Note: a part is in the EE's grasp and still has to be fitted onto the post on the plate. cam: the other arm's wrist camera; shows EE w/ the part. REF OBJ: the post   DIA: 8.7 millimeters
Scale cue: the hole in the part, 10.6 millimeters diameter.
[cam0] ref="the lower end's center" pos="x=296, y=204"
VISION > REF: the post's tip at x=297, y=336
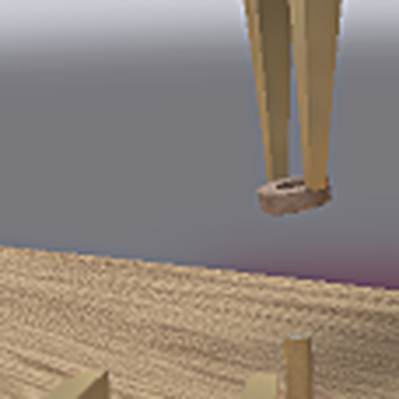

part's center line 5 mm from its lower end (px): x=293, y=188
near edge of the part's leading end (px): x=298, y=212
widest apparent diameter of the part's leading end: 71 px
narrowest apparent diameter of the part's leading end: 16 px
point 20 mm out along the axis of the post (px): x=295, y=271
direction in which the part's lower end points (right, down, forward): [0.16, 0.92, 0.37]
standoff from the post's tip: 40.3 mm
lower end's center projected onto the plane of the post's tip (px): x=300, y=335
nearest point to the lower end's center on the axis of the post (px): x=293, y=204
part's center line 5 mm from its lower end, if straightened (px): x=296, y=187
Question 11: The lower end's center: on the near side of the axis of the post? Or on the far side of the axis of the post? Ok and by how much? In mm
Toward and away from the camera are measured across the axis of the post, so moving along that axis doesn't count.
Hard to tell from this view: somewhere between 12.0 mm to the near side and 12.0 mm to the far side. I'd look again from closer, or from another side.
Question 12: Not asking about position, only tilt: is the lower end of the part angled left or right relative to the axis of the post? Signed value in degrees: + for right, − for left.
8
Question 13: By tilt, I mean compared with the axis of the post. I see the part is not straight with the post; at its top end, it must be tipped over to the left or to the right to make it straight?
It must be tipped to the right.
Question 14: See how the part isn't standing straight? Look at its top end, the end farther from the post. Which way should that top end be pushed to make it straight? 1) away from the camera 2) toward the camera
1
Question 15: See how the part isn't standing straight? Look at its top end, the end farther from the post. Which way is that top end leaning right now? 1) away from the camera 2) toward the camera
2
